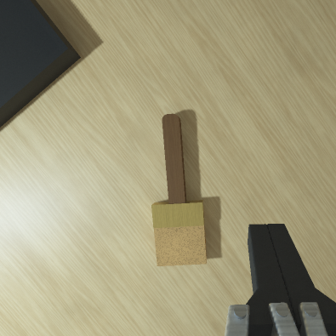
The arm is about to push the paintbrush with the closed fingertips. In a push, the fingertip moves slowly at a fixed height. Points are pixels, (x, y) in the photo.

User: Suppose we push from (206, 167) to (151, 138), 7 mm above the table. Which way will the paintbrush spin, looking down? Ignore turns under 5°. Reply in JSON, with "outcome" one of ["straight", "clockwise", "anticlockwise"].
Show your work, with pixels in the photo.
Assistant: In the photo, it goes mostly left.
The center of mass is at (178, 207).
The push's line passes above the center of mass.
Pushing left, above the center of mass, turns it counterclockwise.
Answer: {"outcome": "anticlockwise"}
